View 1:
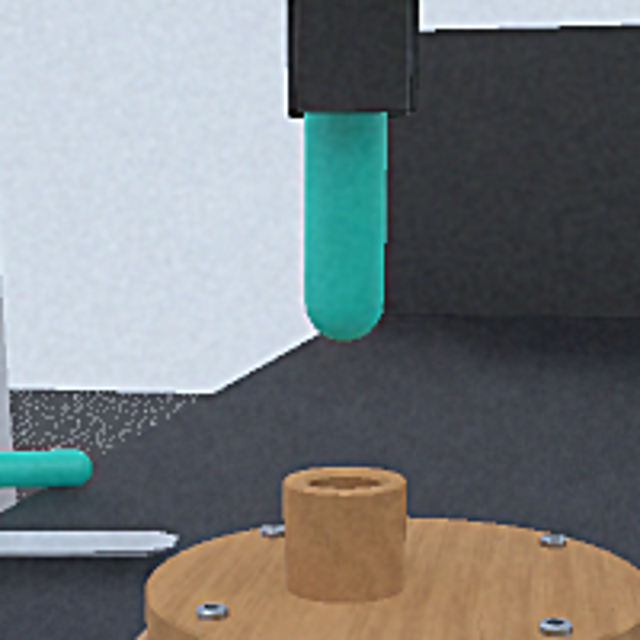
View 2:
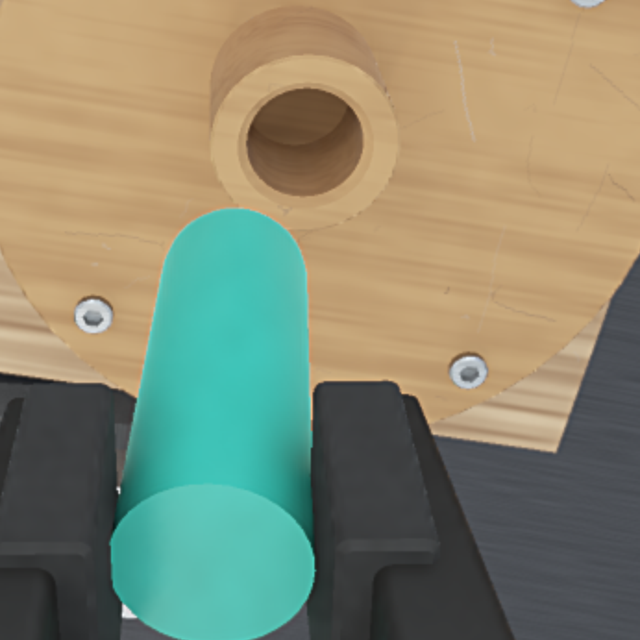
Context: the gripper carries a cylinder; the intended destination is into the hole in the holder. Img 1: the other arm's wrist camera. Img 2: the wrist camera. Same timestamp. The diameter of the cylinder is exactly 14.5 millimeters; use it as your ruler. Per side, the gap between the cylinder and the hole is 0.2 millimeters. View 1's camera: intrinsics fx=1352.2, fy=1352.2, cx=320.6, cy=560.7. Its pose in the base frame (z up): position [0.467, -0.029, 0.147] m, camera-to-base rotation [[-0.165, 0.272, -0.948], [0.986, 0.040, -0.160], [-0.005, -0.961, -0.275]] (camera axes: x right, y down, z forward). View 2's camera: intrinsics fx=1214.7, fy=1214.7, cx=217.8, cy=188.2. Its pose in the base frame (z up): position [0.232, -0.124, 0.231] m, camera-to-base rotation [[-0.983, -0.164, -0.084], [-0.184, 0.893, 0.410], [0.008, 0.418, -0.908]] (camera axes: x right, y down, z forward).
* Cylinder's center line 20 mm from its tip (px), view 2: [228, 350]
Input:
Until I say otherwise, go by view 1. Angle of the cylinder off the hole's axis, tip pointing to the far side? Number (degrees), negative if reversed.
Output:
3
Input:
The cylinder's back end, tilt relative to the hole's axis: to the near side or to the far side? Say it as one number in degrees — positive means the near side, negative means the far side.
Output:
3
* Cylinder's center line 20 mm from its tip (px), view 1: [344, 228]
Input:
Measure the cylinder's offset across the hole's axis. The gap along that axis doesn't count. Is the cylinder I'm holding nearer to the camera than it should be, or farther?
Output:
It's nearer than it should be.
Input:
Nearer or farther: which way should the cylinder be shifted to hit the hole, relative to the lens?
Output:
Farther
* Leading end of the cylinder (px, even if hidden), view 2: [237, 246]
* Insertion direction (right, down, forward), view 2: [-0.01, -0.42, 0.91]
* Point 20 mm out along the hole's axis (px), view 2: [318, 216]
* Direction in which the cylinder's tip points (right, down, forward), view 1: [-0.01, 0.94, 0.33]
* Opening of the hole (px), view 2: [305, 146]
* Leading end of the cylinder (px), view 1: [343, 339]
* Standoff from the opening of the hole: 28 mm
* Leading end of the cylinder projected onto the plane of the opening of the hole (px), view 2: [232, 142]
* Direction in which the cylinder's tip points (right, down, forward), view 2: [0.05, -0.43, 0.90]
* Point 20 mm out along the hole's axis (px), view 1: [344, 378]
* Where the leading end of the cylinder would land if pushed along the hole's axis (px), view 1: [343, 489]
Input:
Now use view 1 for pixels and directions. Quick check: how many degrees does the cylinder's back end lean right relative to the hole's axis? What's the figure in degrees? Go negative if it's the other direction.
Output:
1
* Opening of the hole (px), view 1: [344, 479]
